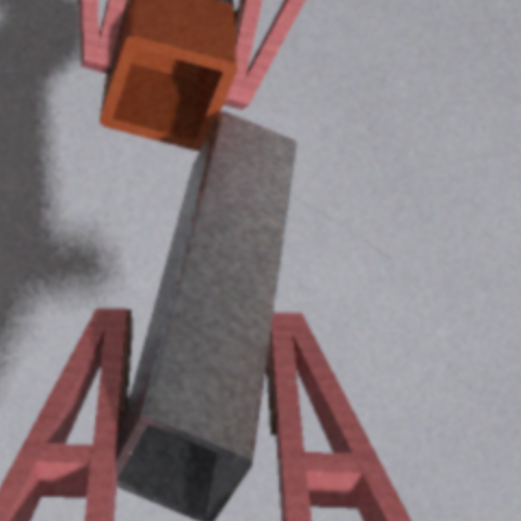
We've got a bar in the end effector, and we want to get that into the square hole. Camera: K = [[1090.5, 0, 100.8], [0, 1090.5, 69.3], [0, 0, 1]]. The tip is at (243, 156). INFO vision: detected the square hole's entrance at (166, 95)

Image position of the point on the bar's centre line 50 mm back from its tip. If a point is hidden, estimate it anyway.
(201, 360)

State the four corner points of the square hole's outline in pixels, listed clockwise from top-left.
(136, 47), (223, 71), (195, 141), (112, 119)

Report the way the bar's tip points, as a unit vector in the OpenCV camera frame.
[0.23, -0.51, 0.83]

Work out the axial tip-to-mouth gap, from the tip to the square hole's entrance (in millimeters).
1.5 mm

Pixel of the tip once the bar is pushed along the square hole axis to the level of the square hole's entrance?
(243, 151)

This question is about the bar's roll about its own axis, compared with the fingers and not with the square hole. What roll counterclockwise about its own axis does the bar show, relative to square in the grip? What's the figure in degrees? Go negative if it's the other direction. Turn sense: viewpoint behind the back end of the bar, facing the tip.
-21

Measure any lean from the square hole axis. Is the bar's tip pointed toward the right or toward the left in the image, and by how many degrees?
Toward the right, 9°

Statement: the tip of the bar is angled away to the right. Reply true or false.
true

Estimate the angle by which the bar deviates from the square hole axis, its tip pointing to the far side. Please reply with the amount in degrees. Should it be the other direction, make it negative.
1

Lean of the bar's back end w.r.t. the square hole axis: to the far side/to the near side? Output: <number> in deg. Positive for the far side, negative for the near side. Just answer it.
-1

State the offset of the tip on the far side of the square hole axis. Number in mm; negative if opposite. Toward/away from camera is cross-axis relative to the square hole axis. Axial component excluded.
12.1
